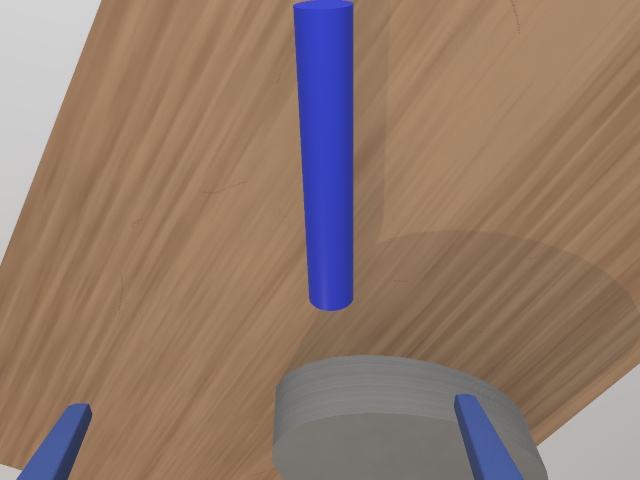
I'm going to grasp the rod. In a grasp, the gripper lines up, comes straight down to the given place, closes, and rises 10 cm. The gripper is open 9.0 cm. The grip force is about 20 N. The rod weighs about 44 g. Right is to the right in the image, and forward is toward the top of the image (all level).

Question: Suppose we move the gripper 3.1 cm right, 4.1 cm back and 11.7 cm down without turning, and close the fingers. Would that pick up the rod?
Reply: Yes

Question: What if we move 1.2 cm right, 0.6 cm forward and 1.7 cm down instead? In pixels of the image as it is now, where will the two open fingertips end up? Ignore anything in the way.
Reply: [153, 344] and [487, 336]

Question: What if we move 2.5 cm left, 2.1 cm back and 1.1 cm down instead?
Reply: [31, 431] and [349, 423]

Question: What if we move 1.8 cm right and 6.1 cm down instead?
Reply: [203, 267] and [464, 262]

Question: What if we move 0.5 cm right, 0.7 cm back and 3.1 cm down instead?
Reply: [146, 344] and [443, 337]

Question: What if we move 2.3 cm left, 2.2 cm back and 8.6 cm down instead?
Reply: [115, 280] and [339, 275]
